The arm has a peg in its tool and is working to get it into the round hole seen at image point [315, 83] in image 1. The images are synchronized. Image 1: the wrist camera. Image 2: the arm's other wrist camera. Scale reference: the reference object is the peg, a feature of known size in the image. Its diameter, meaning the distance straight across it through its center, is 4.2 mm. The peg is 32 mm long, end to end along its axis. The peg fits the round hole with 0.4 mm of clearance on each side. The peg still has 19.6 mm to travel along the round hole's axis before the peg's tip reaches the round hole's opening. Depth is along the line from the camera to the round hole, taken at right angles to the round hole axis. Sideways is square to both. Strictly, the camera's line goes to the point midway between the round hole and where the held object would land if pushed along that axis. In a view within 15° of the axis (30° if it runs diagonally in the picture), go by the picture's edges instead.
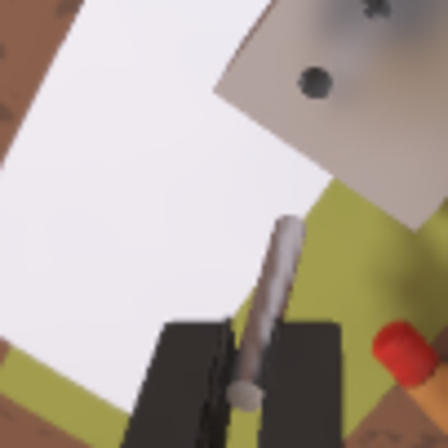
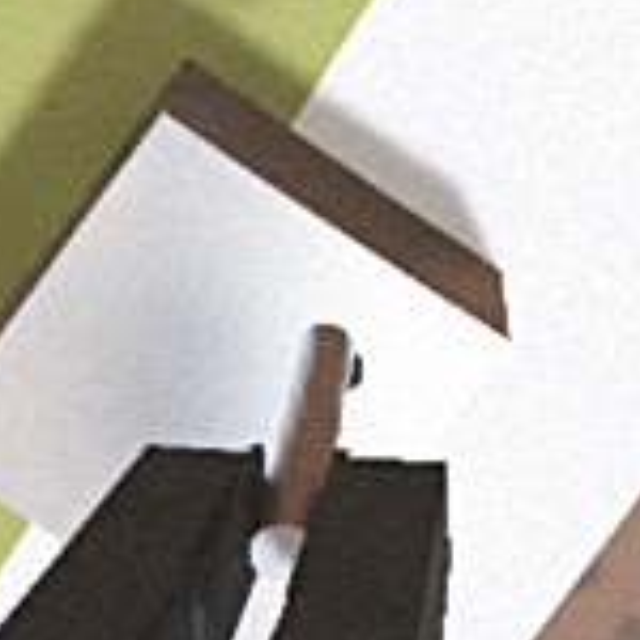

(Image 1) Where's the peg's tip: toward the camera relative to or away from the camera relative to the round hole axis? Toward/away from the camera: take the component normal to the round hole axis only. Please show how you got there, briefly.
Image 1: leading end at (290, 228), round hole at (315, 83)
Image 2: leading end at (326, 347), round hole at (337, 369)
Let g be the gap along the axis, d the offset away from image 1's camera, and s the offset to the right in image 1
s ≈ 3.7 mm
In image 1 it looks 18.2 mm out along the axis: 0.48 g + 0.88 d - 0.02 s = 18.2
In image 2 it looks -1.6 mm out along the axis: 0.42 g - 0.88 d - 0.24 s = -1.6
Solving: g = 19.5 mm, d = 10.1 mm
Answer: away
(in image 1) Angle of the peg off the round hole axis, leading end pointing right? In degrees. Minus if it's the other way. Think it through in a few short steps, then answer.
Leading end at (290, 228)
30 mm back along its center line: (248, 384)
If it were straight, that would be at (235, 383)
The difference has a component of 12.1 px right
At about 9.47 px/mm, that's 12.1 / 9.47 = 1.3 mm
Its back end leans asin(1.3 / 30) = 2° that way, so its leading end points left
Answer: -2
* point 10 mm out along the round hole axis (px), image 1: (301, 117)
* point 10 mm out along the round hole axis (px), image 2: (333, 418)
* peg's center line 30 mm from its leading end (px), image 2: (288, 539)
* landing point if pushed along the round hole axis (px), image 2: (334, 254)
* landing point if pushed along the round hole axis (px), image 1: (317, 151)
